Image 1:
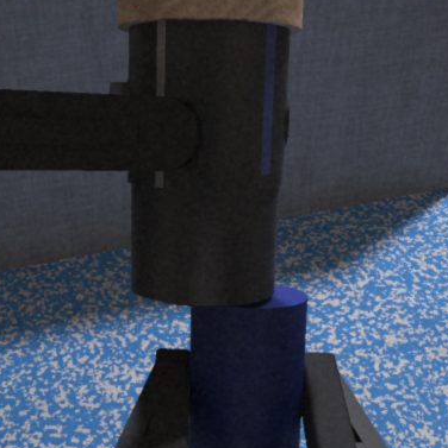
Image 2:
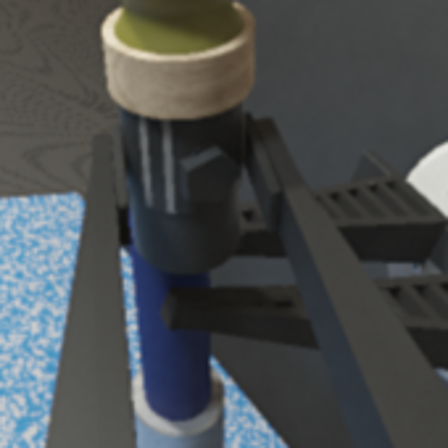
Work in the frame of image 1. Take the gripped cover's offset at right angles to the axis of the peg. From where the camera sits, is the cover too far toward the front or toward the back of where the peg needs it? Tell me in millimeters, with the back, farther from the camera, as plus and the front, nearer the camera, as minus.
-2 mm

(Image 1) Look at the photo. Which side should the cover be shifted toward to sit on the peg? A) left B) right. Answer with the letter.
B
